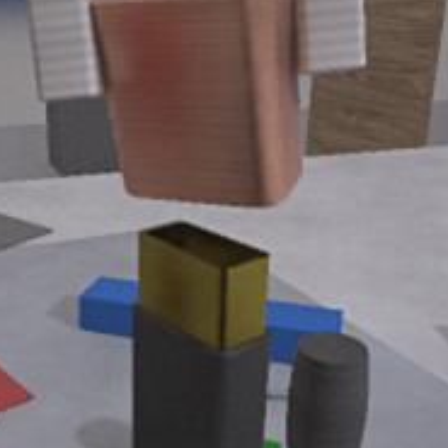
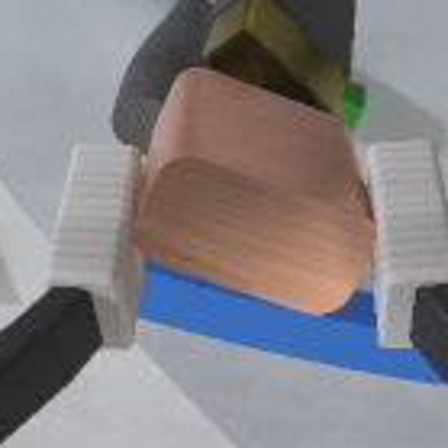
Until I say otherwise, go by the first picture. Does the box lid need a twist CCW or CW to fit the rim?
It needs a 24.2° twist CW.
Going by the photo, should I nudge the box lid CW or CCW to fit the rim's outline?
Nudge it 24.2° CW.
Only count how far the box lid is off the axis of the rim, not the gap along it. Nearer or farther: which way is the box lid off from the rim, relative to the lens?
Farther
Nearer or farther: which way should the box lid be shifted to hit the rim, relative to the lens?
Nearer
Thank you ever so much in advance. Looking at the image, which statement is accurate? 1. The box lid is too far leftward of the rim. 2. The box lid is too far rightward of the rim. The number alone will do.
2
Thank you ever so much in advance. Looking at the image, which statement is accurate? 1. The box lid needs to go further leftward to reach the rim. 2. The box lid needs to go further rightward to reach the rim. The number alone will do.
1
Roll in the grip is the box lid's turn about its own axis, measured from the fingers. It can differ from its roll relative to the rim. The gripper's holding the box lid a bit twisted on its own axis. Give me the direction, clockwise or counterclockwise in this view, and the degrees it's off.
Clockwise, 24.4°
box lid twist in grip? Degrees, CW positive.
+24.4°
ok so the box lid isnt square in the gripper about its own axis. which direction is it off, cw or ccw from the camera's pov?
cw
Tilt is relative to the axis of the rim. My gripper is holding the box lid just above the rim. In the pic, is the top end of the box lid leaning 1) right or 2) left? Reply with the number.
2
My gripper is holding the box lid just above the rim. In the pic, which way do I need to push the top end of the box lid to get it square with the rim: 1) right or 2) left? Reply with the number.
1
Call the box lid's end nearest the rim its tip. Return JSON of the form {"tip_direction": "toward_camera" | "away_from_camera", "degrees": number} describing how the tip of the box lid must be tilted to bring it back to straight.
{"tip_direction": "toward_camera", "degrees": 12.1}
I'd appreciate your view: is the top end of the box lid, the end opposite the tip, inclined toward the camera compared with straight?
Yes
